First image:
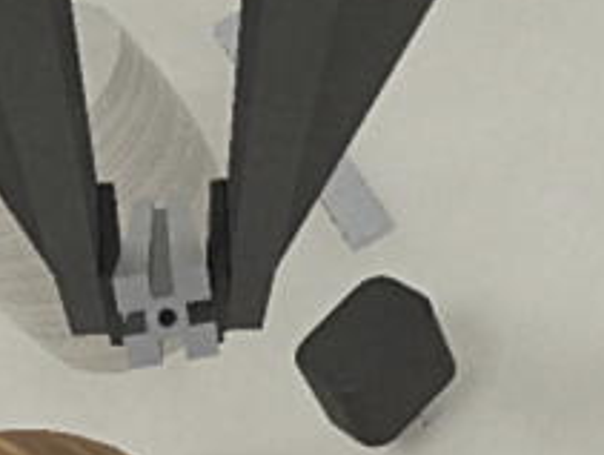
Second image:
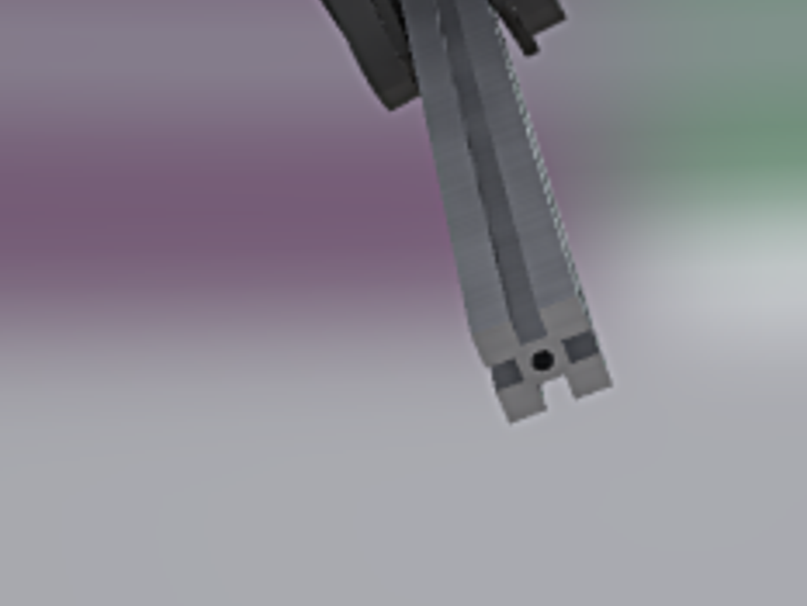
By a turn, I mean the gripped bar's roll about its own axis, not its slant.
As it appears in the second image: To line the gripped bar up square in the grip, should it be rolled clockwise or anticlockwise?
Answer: Anticlockwise

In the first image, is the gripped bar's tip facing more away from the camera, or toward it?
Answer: Away

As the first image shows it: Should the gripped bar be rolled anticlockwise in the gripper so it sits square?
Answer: No
